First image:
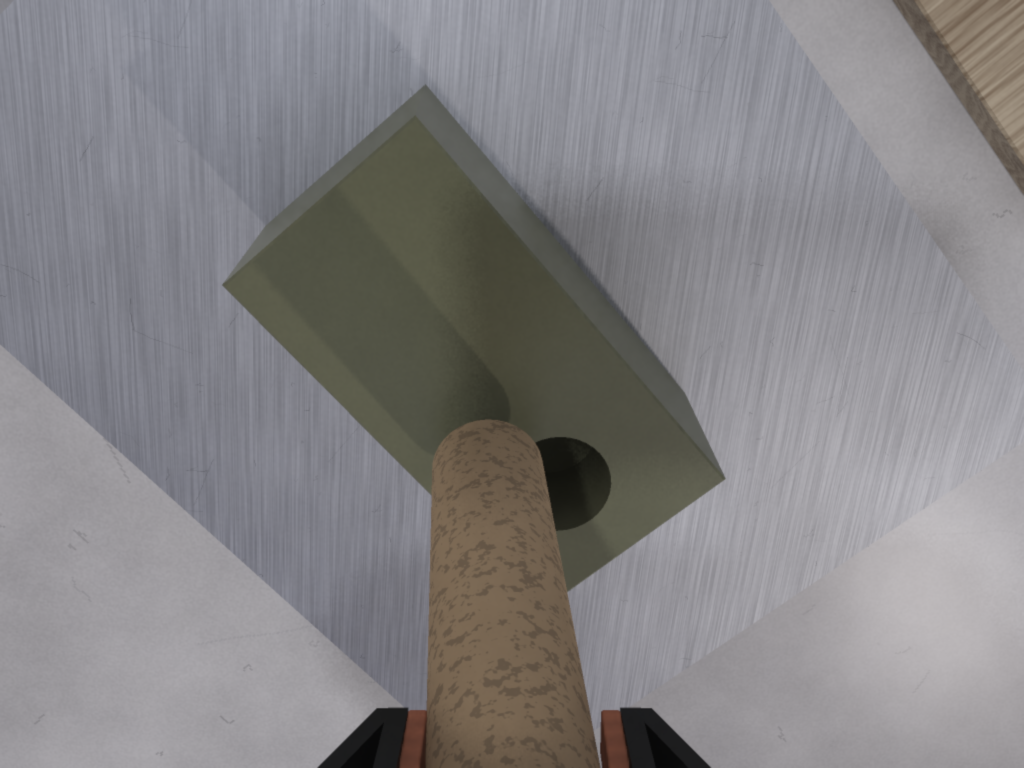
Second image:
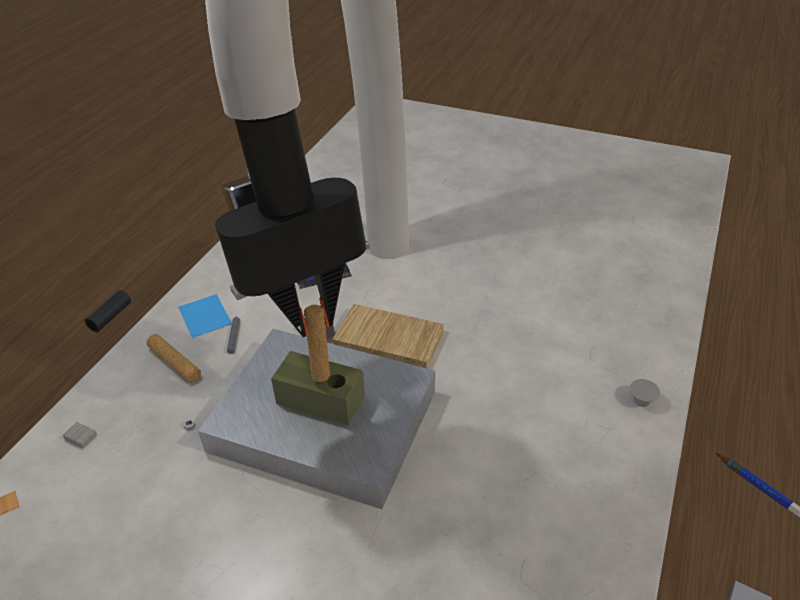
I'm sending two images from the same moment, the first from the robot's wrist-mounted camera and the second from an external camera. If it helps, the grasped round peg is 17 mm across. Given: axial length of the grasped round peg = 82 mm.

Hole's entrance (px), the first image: (558, 484)
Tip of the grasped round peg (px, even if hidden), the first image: (487, 464)
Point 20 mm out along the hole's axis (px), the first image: (568, 549)
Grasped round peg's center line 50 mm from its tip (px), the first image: (503, 667)
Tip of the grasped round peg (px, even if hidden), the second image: (320, 376)
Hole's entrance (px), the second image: (336, 381)
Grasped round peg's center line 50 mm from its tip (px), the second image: (316, 337)
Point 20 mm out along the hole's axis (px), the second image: (334, 366)
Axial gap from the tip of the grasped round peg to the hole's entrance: 0.63 cm
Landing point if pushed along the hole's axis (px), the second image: (321, 381)
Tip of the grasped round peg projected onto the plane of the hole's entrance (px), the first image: (486, 446)

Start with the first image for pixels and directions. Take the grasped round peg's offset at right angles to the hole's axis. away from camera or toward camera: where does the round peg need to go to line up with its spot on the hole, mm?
away from camera, 8.2 mm

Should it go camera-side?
No.

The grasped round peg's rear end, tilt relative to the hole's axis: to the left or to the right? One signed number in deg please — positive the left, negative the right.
-1
